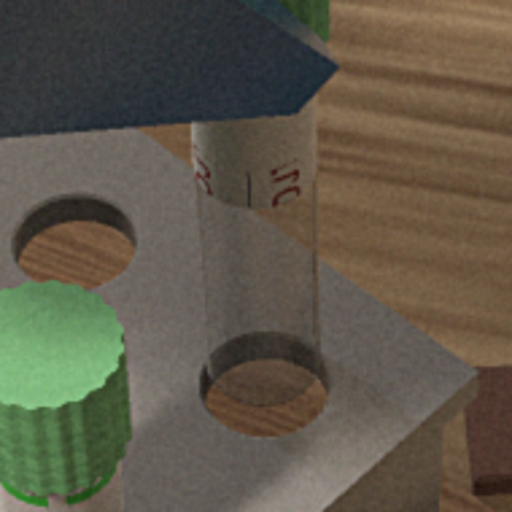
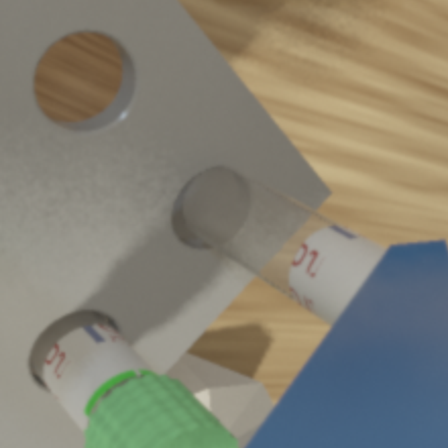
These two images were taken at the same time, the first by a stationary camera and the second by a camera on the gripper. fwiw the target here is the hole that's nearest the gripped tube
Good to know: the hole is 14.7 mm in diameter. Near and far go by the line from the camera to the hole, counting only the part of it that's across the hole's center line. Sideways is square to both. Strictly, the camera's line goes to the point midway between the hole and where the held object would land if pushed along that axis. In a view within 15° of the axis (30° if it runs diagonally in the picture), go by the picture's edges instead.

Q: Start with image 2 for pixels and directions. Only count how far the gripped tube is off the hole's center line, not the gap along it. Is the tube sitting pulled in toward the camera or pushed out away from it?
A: Pulled in toward the camera, 1 mm.
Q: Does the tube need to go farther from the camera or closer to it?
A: Farther from the camera, by 1 mm.
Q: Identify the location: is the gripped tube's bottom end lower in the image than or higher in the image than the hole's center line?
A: higher
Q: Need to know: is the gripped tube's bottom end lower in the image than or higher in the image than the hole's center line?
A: higher
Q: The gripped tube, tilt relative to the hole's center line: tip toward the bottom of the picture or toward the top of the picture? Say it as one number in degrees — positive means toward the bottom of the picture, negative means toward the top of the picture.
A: +3
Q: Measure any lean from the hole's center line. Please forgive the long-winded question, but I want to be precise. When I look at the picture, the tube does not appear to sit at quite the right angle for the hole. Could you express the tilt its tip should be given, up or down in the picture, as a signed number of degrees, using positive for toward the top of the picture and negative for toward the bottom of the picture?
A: +3°
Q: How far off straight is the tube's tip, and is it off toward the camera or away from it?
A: 3°, away from the camera
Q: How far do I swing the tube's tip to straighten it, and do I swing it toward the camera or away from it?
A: 3°, toward the camera
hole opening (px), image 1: x=266, y=383
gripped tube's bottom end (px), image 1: x=264, y=367
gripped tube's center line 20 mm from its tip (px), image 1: x=258, y=246
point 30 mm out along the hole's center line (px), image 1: x=261, y=212
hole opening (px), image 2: x=214, y=210
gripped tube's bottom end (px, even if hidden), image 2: x=215, y=201
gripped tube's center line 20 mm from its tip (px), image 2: x=281, y=240
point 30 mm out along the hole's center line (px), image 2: x=315, y=285
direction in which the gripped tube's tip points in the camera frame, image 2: [-0.68, -0.33, 0.66]
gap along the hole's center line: 1 mm
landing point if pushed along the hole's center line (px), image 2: x=213, y=200
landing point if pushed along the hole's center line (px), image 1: x=264, y=370
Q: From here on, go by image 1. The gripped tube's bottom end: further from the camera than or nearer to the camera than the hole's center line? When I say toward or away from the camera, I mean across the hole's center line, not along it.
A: further
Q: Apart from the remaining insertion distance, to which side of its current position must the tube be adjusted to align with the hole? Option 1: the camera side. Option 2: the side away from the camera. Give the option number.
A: 1
